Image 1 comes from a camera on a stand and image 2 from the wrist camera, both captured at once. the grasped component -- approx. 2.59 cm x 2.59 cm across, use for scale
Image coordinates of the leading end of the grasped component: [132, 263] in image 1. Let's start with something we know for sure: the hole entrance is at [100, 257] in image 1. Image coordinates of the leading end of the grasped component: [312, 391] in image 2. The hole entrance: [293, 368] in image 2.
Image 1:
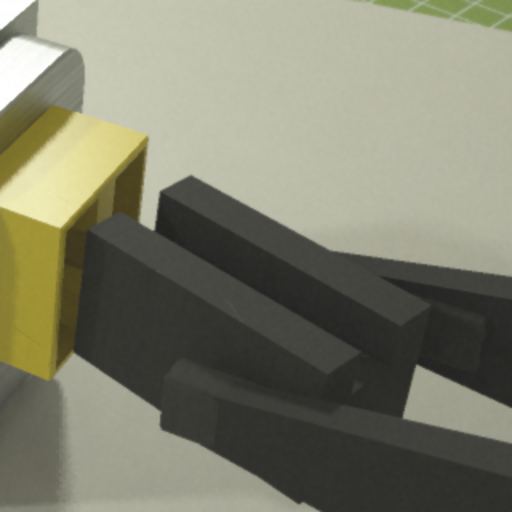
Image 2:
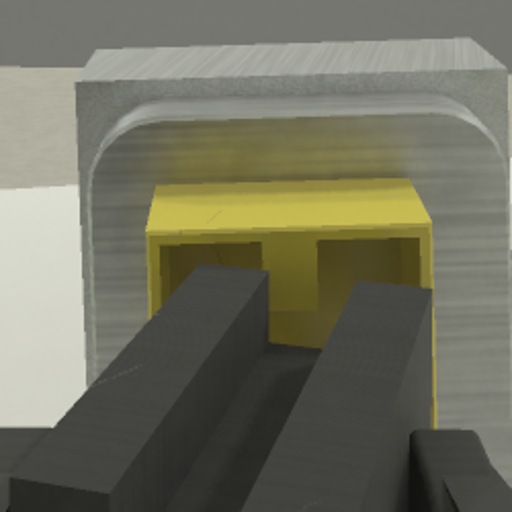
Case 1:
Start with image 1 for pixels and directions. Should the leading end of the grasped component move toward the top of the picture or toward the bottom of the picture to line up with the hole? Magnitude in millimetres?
0.9 mm down

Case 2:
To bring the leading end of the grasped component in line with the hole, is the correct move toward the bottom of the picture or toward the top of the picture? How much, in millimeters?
0.9 mm down

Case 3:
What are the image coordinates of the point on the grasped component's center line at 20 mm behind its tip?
[225, 320]

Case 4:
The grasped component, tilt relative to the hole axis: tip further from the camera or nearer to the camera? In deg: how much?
12.8 degrees further

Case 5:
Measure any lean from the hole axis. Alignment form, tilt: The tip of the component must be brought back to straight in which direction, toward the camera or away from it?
The tip must be brought back 12.8° toward the camera.

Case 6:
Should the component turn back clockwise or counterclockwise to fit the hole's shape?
counterclockwise

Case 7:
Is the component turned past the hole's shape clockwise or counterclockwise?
clockwise

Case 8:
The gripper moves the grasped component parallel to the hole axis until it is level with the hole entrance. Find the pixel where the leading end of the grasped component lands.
[105, 254]

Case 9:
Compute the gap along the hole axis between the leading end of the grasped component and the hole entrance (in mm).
5.0

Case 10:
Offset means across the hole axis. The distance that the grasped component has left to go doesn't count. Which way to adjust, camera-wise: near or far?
Near.

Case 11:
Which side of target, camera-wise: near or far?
Far.

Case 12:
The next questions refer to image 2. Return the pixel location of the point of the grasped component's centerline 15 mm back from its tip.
[279, 459]

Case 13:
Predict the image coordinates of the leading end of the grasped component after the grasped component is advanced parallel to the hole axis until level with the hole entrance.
[309, 371]

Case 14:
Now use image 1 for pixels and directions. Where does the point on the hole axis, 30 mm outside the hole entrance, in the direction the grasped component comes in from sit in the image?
[268, 319]

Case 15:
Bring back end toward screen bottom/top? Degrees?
Toward screen top, 10.1°

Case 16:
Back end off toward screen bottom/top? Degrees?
Toward screen bottom, 10.1°
